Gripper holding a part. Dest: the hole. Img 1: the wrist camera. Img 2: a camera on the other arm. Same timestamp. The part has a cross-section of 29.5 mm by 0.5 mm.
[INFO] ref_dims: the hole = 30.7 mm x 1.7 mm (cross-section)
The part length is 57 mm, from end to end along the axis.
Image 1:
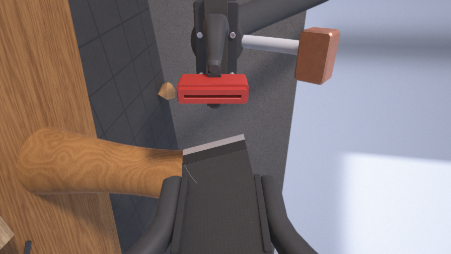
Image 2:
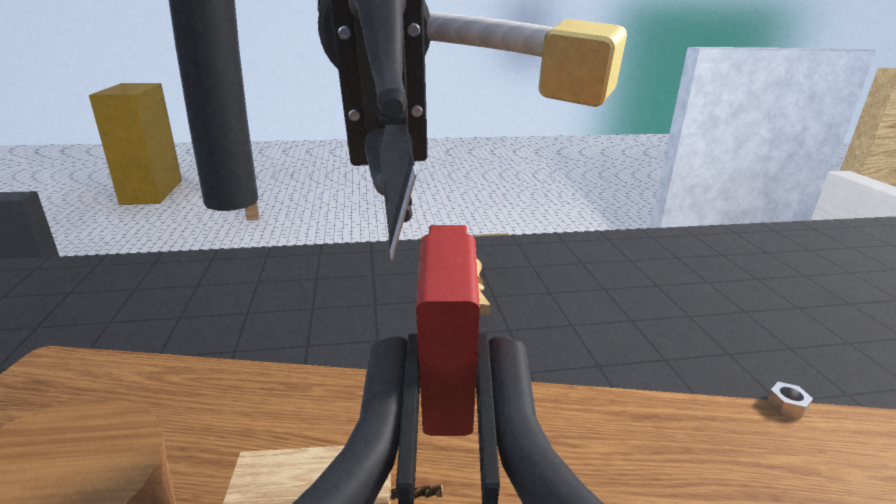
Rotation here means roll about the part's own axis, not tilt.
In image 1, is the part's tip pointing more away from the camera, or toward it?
Away
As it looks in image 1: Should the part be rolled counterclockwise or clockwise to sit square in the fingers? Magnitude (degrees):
Clockwise, 15 degrees
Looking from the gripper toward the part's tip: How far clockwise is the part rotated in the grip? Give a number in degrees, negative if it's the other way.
-15
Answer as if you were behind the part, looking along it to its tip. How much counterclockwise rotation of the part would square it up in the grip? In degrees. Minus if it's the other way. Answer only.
-15
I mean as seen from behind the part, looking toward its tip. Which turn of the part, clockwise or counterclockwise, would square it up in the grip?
Clockwise
